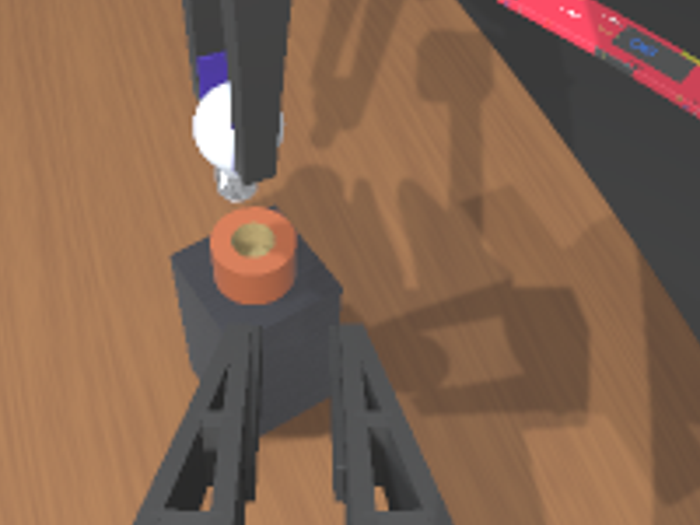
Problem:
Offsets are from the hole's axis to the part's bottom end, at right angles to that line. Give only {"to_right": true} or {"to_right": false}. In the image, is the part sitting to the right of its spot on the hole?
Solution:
{"to_right": false}

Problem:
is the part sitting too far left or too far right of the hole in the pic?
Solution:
too far left

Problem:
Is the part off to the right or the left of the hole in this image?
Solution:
The left
